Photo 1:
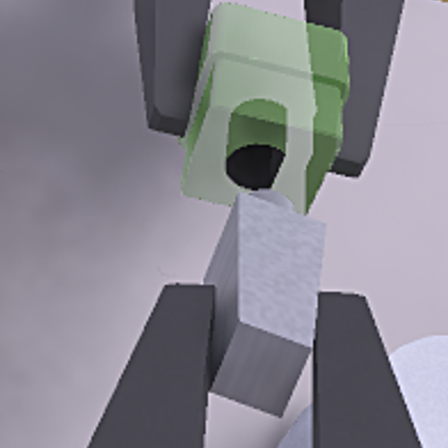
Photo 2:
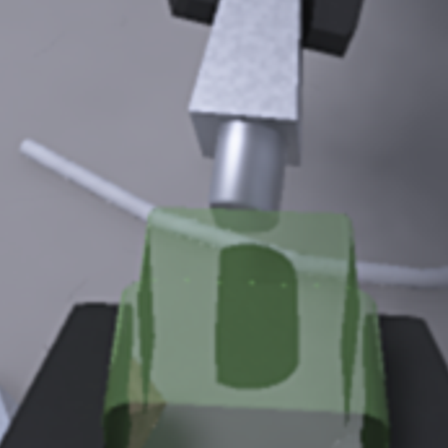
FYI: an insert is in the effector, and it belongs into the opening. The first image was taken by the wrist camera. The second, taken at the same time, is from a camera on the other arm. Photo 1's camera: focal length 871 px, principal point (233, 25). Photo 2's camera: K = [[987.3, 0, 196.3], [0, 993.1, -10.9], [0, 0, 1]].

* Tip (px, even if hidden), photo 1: (265, 220)
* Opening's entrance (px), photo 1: (258, 168)
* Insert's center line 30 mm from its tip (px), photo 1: (261, 330)
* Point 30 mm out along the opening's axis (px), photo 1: (249, 338)
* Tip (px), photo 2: (236, 218)
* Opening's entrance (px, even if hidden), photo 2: (248, 277)
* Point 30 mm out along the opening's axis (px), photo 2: (252, 103)
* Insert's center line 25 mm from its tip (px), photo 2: (261, 36)
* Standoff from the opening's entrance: 9.4 mm
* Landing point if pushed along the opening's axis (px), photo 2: (233, 281)
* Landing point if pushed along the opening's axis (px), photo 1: (267, 173)
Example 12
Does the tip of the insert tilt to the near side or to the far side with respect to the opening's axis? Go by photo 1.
Far side
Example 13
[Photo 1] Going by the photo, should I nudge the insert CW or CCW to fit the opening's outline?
Nudge it 4° CCW.
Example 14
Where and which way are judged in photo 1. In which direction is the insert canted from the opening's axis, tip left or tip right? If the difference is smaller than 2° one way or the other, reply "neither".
neither
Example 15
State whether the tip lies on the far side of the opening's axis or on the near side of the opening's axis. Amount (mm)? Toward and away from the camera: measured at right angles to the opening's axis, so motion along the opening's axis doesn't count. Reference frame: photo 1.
Far side, 1.0 mm
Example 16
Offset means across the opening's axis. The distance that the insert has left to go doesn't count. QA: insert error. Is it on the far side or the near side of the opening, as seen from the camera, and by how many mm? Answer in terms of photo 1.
Far side, 1.0 mm
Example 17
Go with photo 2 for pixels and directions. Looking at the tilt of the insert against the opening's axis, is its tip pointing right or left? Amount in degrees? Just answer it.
Left, 6°
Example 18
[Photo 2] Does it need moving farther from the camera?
No.
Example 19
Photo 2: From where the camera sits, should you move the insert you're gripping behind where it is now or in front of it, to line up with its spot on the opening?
In front
